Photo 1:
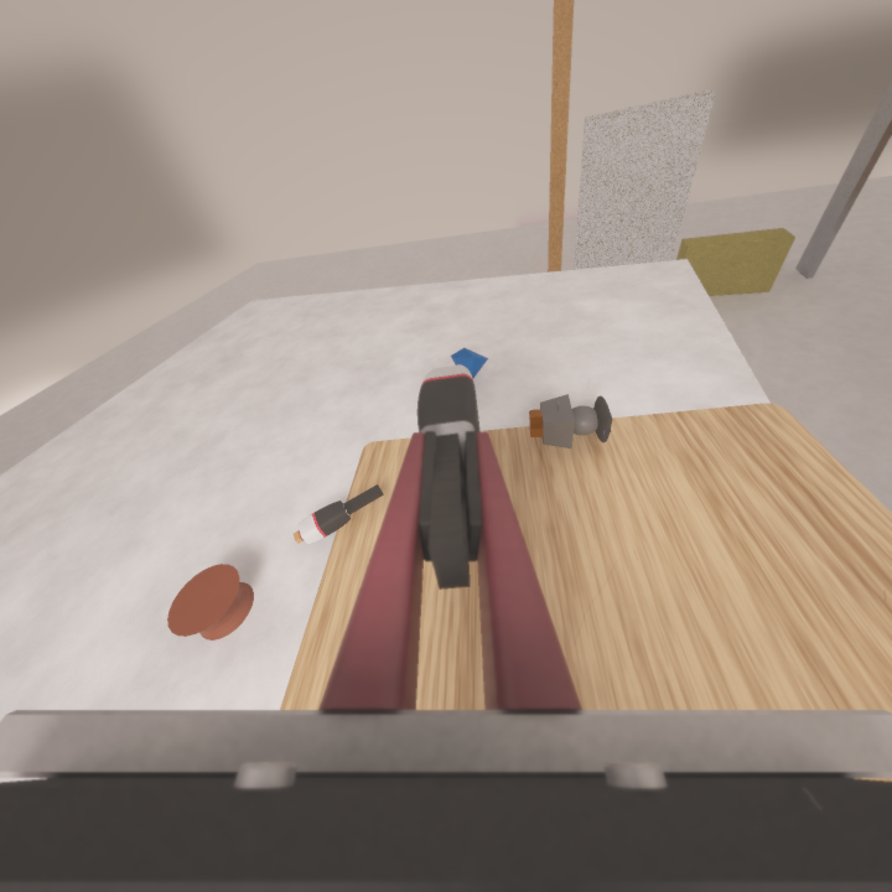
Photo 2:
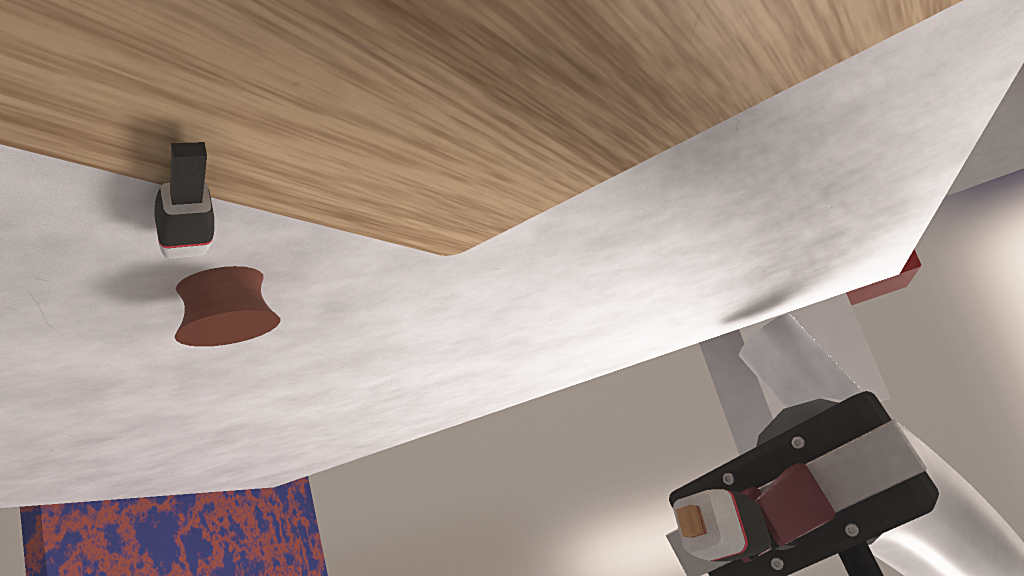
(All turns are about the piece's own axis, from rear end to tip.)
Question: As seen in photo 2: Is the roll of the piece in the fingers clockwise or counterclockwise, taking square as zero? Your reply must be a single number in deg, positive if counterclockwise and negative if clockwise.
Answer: -8
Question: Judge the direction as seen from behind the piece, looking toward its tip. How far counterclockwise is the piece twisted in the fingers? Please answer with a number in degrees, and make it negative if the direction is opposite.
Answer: 8
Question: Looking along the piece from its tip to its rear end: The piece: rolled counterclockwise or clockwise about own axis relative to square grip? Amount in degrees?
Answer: Clockwise, 8 degrees
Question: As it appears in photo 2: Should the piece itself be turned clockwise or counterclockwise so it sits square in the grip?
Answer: Counterclockwise
